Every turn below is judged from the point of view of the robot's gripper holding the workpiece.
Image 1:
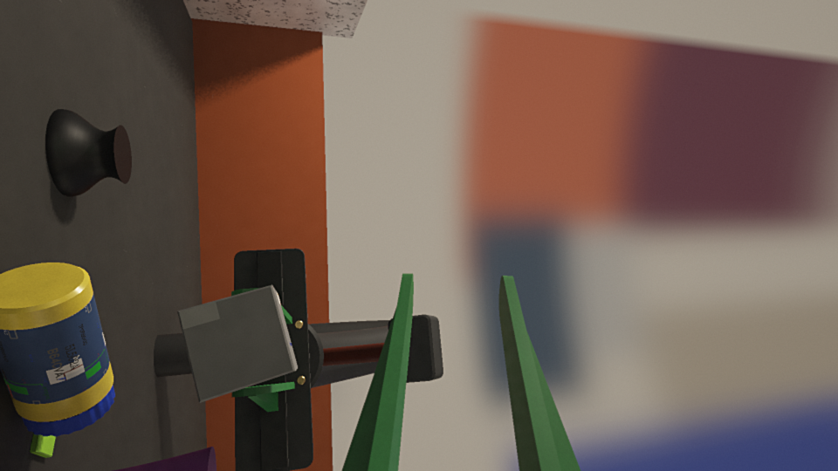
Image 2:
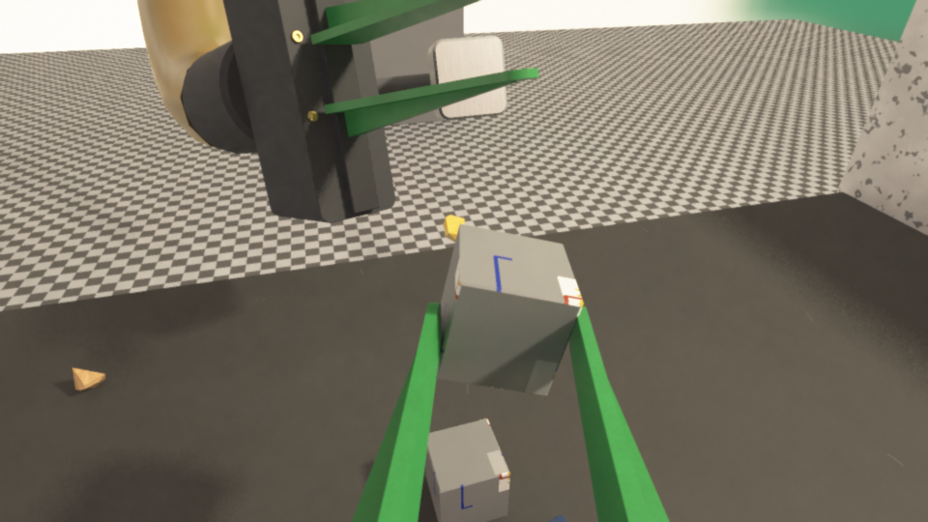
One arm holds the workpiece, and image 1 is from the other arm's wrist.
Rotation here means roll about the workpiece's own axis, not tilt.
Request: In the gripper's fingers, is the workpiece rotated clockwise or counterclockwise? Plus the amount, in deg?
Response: Clockwise, 13°
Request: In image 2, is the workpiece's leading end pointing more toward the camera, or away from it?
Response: Away
